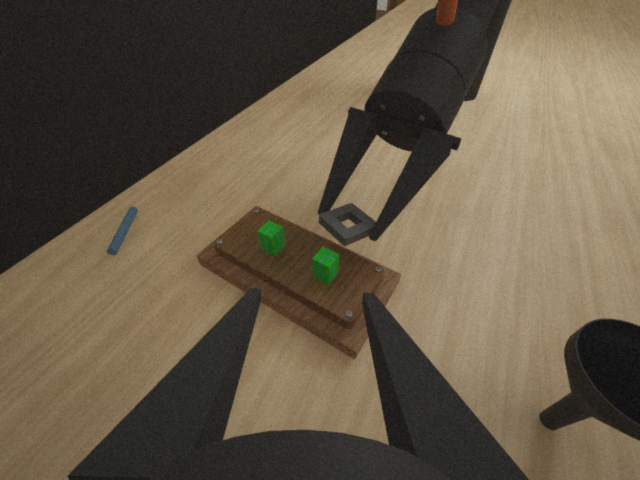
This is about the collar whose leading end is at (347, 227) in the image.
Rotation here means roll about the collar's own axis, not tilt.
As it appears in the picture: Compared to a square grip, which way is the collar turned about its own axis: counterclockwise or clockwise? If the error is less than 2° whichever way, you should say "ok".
Clockwise

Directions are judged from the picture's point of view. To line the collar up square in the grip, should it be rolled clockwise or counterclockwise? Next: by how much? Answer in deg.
Counterclockwise, 22.1°

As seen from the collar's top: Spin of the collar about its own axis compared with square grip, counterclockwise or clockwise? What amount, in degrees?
Clockwise, 22.1°

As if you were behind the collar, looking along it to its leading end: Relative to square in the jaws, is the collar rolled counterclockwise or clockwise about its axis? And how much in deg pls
Clockwise, 22.1°
